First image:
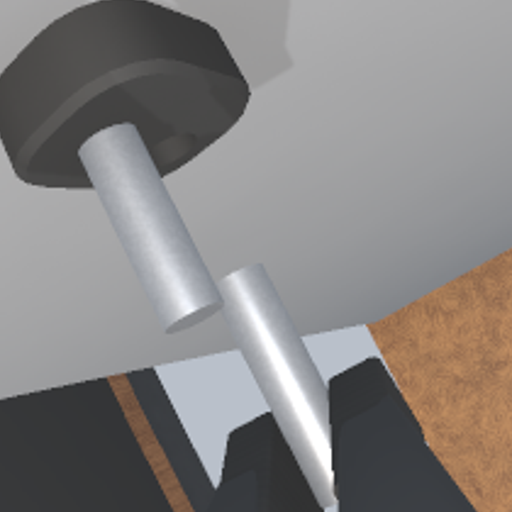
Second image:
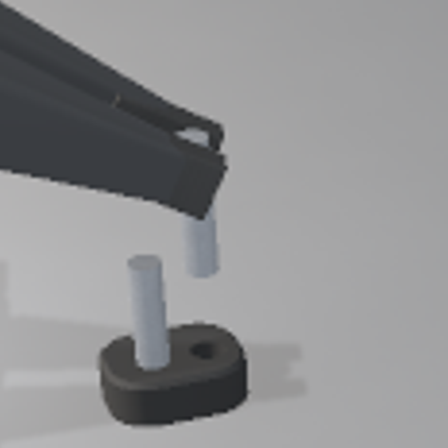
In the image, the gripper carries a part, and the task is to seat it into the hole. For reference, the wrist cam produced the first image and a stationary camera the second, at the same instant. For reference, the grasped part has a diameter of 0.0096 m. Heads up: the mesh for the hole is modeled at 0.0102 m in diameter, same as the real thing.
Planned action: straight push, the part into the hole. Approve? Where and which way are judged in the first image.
Yes. It's lined up and straight, so push it straight in.
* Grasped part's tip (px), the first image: (236, 278)
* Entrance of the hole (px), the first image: (169, 150)
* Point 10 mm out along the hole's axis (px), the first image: (194, 199)
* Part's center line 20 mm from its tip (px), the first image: (292, 387)
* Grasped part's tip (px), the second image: (202, 269)
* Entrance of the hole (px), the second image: (207, 349)
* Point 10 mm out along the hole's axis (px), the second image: (205, 318)
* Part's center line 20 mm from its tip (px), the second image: (196, 203)
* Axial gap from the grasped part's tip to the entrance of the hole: 2.53 cm
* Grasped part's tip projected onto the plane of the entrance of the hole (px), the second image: (208, 349)
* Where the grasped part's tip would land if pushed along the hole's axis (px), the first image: (170, 150)
